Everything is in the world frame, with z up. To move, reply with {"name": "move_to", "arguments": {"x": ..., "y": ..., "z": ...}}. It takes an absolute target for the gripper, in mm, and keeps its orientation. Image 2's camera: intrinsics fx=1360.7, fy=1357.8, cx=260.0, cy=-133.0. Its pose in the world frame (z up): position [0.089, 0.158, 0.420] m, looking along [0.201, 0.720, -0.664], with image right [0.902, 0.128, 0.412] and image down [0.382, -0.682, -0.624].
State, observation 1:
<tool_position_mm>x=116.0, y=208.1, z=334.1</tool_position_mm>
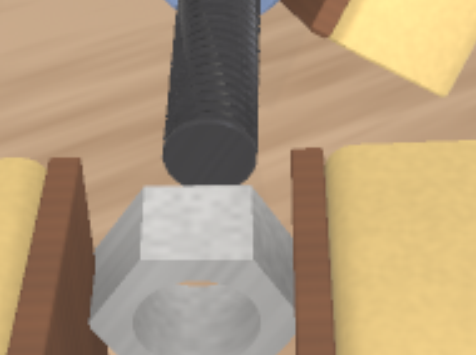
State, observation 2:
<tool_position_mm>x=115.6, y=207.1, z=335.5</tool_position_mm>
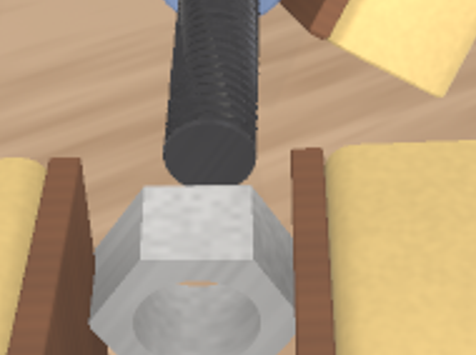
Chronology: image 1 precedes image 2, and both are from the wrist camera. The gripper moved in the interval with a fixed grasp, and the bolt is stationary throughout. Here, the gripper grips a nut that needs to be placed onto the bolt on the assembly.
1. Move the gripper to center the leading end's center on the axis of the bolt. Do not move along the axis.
{"name": "move_to", "arguments": {"x": 117.4, "y": 206.1, "z": 332.2}}

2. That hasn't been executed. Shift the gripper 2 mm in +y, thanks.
{"name": "move_to", "arguments": {"x": 115.6, "y": 209.1, "z": 335.5}}

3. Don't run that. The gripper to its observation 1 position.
{"name": "move_to", "arguments": {"x": 116.0, "y": 208.1, "z": 334.1}}
